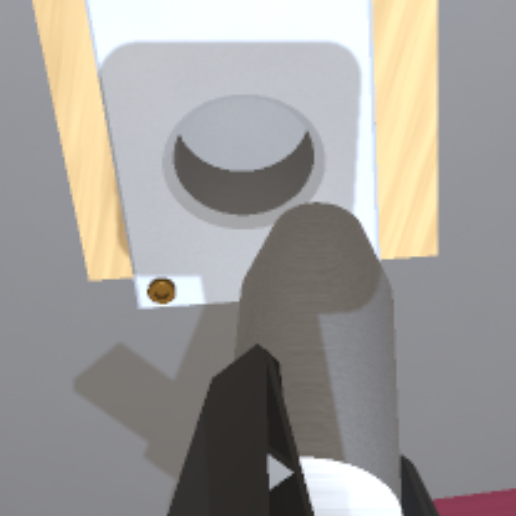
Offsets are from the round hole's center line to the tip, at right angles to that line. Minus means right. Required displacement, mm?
12 mm
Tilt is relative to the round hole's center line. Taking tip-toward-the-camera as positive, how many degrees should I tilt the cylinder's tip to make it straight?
-4 degrees
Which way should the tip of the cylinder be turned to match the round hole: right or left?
Left
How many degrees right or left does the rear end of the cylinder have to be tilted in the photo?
5° right.
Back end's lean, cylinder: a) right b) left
b
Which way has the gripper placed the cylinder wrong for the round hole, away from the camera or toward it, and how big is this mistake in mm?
Toward the camera, 5 mm.
